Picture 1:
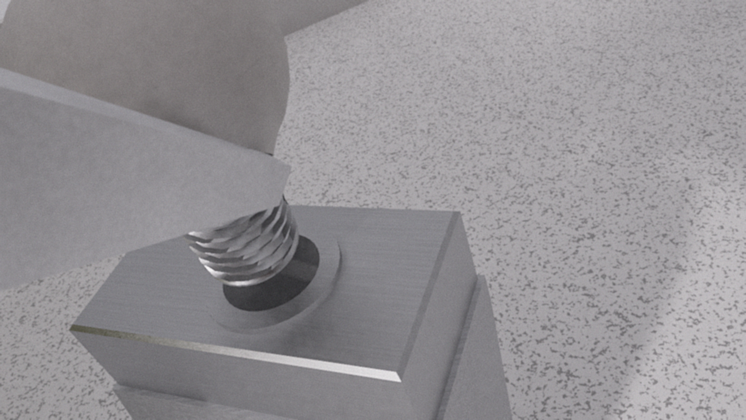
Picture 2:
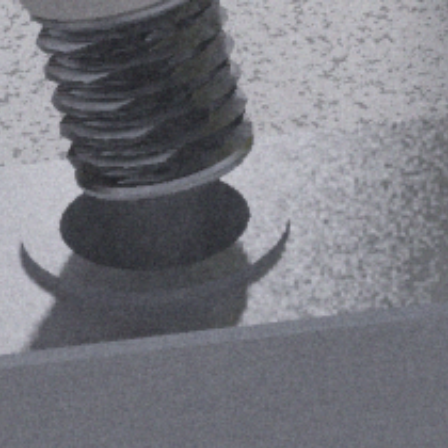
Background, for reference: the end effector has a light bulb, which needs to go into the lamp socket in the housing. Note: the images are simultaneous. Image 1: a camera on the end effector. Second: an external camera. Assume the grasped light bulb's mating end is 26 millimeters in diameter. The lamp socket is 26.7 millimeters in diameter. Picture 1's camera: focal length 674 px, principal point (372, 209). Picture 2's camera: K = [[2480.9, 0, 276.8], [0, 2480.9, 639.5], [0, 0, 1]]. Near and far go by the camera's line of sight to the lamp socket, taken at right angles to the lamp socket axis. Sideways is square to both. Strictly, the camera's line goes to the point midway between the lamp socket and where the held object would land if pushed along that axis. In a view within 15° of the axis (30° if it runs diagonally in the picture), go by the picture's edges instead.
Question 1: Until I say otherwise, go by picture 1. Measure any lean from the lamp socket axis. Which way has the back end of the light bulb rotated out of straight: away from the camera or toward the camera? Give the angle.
Toward the camera, 11°

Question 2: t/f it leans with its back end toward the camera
true

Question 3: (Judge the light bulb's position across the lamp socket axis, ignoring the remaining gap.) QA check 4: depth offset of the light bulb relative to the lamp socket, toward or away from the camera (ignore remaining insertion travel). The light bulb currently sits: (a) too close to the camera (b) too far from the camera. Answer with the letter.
b

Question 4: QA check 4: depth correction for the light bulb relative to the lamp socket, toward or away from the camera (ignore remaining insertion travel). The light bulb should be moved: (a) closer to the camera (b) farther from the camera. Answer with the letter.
a

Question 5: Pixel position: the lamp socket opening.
(270, 270)

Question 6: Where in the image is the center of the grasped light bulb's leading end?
(251, 245)

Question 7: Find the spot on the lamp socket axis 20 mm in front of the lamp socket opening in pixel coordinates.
(240, 215)

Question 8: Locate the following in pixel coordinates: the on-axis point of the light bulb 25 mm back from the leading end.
(215, 182)

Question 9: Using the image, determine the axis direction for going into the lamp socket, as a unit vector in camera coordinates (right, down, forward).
[0.27, 0.72, 0.64]

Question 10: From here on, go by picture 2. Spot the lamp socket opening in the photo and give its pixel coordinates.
(154, 219)

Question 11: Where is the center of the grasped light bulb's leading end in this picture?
(165, 163)

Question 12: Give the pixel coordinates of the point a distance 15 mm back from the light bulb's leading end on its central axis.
(139, 60)

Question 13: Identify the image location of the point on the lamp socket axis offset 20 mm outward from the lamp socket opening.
(142, 89)

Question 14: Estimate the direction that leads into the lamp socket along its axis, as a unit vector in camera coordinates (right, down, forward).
[0.05, 0.76, 0.65]

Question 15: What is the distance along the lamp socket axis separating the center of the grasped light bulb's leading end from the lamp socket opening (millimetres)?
8.8

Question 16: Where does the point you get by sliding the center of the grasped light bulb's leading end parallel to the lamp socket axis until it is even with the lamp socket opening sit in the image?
(170, 219)

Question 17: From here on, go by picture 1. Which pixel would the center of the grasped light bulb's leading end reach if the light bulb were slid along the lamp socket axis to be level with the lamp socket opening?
(264, 268)
